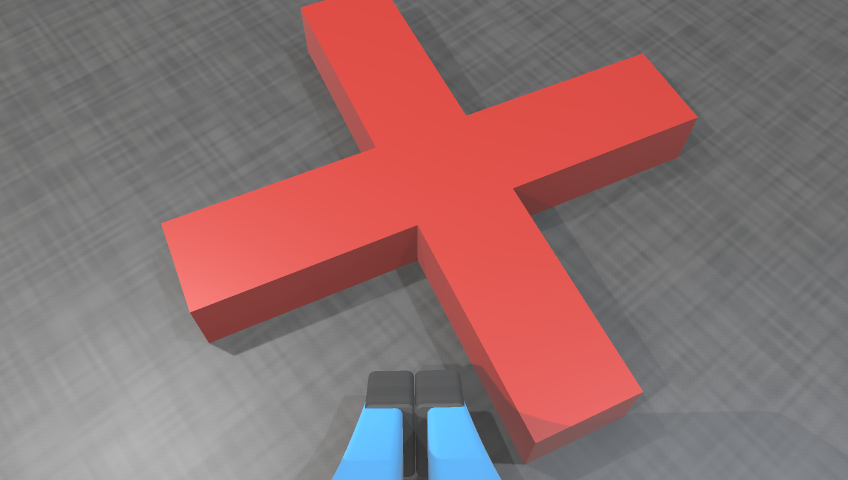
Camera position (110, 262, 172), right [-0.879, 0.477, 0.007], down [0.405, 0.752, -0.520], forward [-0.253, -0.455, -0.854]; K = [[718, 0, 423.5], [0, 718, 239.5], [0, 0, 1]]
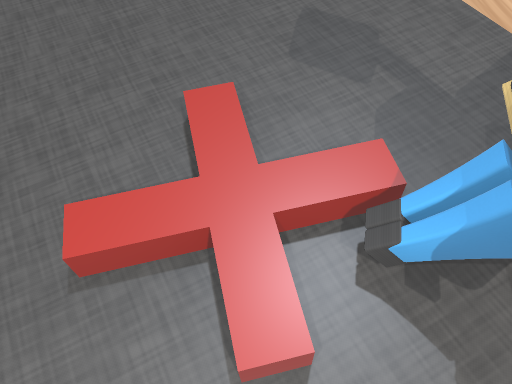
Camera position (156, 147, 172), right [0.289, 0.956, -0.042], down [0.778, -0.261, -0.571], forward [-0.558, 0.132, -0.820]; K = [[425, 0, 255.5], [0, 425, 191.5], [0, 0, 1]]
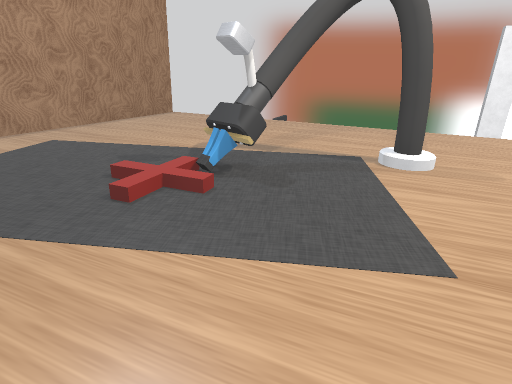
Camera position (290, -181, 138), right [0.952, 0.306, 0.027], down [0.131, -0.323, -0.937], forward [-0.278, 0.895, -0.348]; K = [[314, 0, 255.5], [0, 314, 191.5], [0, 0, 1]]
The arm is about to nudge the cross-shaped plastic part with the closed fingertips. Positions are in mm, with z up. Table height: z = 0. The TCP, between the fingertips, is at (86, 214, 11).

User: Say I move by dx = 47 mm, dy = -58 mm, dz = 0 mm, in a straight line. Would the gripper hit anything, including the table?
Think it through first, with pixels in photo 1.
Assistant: Path of the gripper's tip: (414, 403) to (138, 293)
Height above the table: 11 mm to 11 mm
After 43 mm, a finger hits the cross-shaped plastic part at (204, 307).
Answer: Yes

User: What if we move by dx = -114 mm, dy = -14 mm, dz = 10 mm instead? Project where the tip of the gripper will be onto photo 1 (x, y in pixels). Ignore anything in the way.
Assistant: (764, 148)

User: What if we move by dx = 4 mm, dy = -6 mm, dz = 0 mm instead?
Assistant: (386, 390)

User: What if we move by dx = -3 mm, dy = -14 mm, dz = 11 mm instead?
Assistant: (396, 327)

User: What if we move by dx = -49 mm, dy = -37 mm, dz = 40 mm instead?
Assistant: (532, 101)
